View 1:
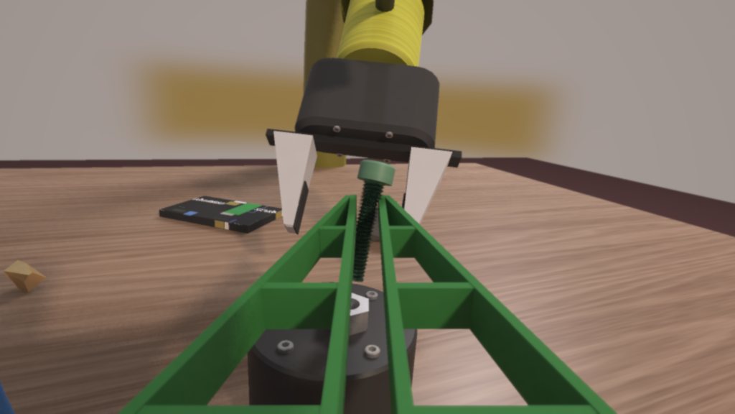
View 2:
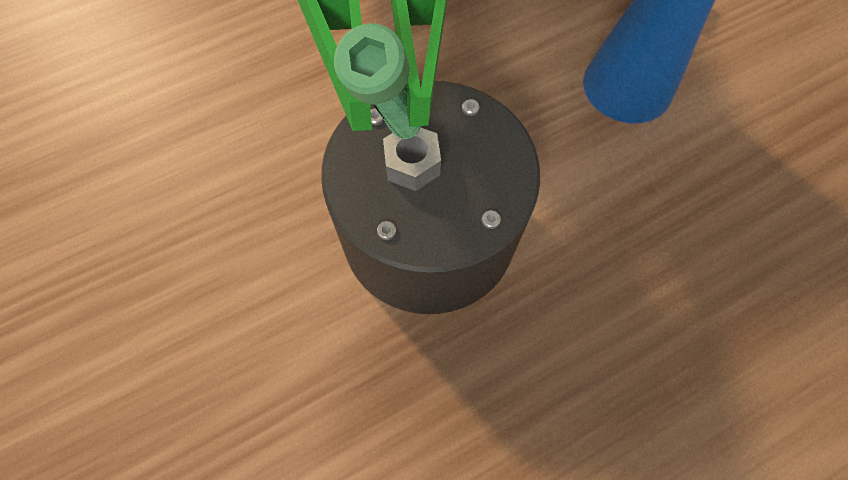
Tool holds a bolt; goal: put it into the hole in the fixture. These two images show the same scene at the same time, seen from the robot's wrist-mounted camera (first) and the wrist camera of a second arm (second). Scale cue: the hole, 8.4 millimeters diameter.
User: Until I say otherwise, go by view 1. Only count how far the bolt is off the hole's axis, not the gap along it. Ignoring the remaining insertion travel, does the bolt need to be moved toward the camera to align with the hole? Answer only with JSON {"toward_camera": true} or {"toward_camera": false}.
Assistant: {"toward_camera": false}

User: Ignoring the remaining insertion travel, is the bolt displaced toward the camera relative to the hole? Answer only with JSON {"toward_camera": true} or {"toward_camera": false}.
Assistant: {"toward_camera": true}
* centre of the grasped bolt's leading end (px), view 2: [405, 123]
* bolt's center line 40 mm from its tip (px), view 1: [378, 165]
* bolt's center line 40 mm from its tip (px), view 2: [368, 58]
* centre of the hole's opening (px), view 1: [348, 303]

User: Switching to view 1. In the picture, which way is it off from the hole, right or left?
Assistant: right

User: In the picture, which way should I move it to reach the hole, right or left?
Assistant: left
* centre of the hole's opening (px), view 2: [411, 149]

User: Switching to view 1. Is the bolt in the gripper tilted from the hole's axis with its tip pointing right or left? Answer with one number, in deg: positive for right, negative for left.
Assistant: -10.0

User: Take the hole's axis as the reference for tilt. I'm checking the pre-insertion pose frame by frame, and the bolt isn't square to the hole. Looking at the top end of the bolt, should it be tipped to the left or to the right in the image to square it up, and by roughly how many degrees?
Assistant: To the left, about 10.0°
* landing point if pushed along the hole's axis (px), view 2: [407, 146]
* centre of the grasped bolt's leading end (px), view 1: [352, 279]
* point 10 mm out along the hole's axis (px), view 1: [349, 277]
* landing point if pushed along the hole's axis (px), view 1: [351, 305]
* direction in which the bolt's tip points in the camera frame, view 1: [-0.22, 0.97, -0.03]
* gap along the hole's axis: 1.0 cm
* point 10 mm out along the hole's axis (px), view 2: [411, 127]

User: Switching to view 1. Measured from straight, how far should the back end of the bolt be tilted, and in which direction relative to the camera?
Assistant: 17.6°, toward the camera

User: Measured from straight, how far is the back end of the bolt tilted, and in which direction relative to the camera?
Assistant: 17.6°, away from the camera
